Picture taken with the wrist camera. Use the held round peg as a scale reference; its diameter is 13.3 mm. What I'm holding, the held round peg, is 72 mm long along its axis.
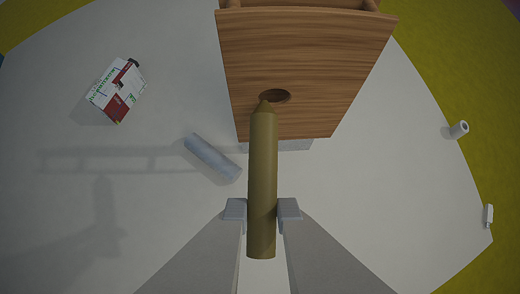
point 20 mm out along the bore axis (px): (278, 136)
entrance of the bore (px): (274, 98)
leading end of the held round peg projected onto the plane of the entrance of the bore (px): (264, 99)
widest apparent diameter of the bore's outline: 32 px
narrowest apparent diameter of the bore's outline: 17 px

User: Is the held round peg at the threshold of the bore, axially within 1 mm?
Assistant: yes

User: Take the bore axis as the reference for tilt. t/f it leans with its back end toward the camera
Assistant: false

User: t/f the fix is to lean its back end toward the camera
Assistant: true

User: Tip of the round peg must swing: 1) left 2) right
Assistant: 1

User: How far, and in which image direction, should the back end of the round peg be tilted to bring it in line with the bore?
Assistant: 6° to the right

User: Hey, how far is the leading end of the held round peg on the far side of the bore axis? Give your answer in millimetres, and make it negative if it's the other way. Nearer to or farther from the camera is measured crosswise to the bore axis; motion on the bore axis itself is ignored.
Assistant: +0.5

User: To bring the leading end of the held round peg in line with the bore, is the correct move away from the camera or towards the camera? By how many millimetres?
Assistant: towards, 0.5 mm
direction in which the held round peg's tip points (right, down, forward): [0.02, -0.98, 0.17]
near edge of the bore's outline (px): (273, 89)
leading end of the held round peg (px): (264, 100)
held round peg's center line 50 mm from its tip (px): (262, 207)

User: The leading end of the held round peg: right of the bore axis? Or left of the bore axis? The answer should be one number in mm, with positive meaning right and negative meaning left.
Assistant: -4.8

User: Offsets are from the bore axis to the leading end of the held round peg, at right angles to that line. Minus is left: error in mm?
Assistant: -4.8 mm
